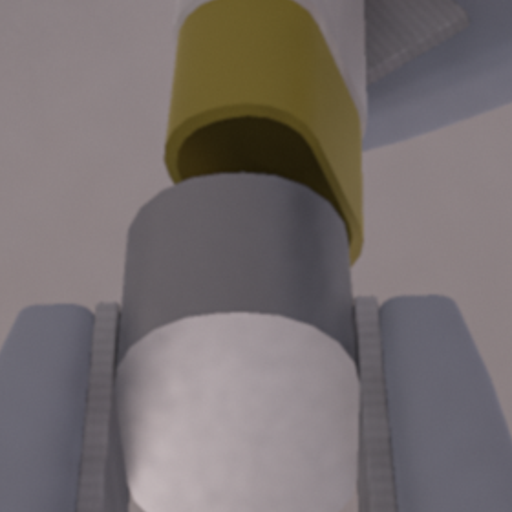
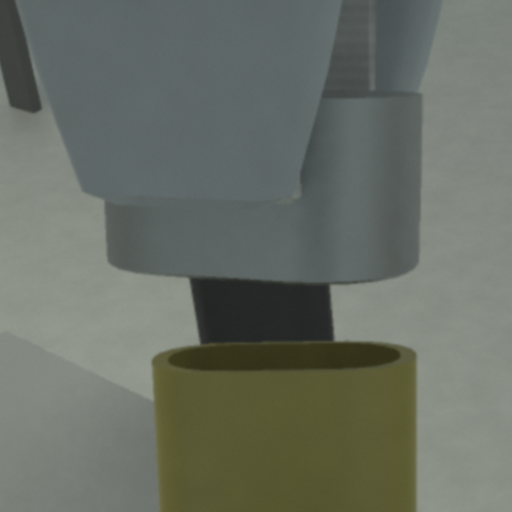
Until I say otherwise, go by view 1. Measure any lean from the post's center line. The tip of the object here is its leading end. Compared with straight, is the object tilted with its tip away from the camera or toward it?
It's tilted with its tip away from the camera.
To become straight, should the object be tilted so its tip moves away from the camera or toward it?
It should be tilted so its tip moves toward the camera.
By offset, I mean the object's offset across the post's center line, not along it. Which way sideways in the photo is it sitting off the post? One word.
left
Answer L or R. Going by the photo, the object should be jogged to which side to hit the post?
R
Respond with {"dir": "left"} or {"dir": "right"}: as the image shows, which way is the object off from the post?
{"dir": "left"}
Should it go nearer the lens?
Yes
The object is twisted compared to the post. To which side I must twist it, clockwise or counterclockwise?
Counterclockwise
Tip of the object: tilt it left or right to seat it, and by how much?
Right by 3°
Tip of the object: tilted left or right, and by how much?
Left by 3°
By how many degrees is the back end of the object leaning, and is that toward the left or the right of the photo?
3°, toward the right.
